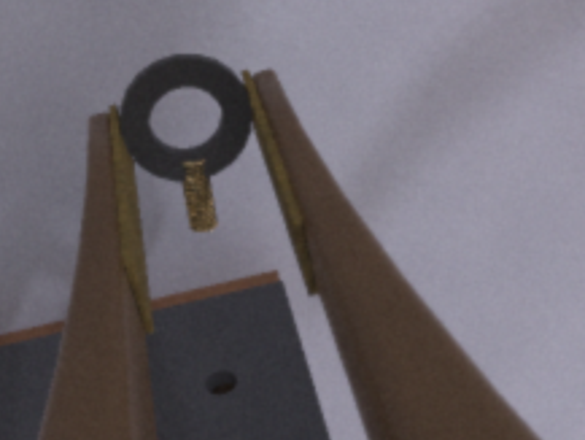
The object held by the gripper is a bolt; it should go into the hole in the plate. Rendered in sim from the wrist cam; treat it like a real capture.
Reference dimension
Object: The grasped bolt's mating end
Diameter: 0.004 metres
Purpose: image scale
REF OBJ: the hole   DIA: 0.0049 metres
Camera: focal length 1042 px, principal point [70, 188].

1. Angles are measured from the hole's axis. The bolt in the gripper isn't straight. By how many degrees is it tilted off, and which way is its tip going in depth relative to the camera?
7°, tip toward the camera

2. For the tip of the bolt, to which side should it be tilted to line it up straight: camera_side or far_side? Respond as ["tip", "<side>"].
["tip", "far_side"]

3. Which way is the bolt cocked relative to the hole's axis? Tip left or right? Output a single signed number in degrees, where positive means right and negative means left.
-5

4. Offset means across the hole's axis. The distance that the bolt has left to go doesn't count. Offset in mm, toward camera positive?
-1.0 mm

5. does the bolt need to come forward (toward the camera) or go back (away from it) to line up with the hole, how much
forward, 1.0 mm

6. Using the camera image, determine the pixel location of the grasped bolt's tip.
[203, 226]

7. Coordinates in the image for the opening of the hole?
[221, 382]

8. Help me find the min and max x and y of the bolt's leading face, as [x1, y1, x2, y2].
[189, 219, 218, 233]

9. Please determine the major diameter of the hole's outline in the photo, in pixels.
33 px

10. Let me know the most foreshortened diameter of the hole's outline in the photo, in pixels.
23 px

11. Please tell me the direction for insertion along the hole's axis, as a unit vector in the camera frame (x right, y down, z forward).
[0.28, 0.81, 0.52]

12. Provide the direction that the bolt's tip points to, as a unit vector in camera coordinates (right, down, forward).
[0.20, 0.89, 0.42]

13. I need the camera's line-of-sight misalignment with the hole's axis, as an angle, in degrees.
46°

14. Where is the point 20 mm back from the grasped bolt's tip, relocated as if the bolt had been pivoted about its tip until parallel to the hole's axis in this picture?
[170, 100]

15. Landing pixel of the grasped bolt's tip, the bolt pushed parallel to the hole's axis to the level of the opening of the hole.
[243, 372]
